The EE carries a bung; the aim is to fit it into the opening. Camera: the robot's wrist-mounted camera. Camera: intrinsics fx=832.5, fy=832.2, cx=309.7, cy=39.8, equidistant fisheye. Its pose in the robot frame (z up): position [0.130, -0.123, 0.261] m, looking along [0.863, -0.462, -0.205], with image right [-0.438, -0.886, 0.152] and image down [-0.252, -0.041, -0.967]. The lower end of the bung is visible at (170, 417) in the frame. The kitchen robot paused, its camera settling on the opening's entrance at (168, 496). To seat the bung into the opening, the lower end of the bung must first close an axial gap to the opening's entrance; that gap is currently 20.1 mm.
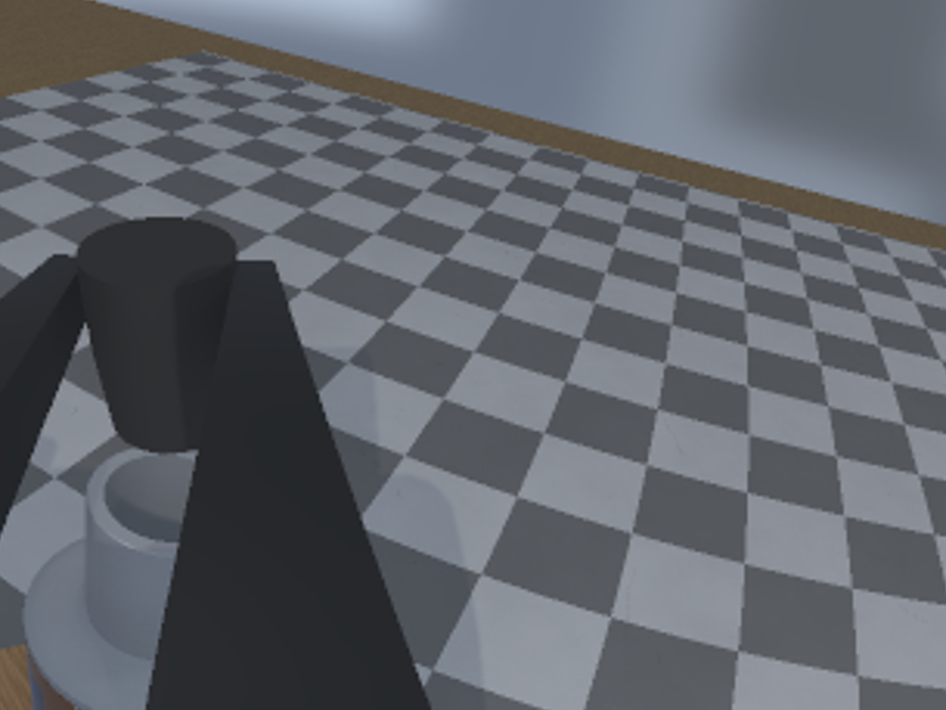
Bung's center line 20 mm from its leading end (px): (161, 323)
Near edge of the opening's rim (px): (165, 541)
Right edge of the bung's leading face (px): (229, 416)
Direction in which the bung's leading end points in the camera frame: [0.00, 0.98, 0.20]
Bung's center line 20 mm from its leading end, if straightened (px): (180, 325)
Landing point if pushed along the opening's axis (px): (163, 495)
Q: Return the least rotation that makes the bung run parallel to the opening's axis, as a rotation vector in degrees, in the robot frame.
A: [8, -4, 0]
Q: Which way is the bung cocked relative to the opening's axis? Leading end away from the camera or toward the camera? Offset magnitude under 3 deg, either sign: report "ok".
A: ok
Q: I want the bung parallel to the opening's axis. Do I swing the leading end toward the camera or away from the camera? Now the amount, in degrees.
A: Away, 1 deg
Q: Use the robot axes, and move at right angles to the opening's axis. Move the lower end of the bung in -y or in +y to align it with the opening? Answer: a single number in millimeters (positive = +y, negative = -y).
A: -0.9
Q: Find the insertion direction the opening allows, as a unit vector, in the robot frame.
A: [0.00, 0.00, -1.00]
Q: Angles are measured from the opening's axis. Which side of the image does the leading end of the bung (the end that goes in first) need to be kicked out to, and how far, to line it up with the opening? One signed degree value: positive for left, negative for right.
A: 9°
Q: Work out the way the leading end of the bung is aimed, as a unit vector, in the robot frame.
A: [-0.07, -0.14, -0.99]
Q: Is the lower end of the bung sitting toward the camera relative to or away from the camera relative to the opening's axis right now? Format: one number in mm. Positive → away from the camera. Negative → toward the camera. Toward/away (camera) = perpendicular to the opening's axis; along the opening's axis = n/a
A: 0.0
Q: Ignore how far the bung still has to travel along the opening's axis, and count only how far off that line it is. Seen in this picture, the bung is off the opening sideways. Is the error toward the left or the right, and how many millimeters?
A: Toward the left, 1.0 mm
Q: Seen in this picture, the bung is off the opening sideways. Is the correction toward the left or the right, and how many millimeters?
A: Toward the right, 1.0 mm
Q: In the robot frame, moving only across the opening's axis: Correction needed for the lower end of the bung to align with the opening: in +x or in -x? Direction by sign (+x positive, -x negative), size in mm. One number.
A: -0.3
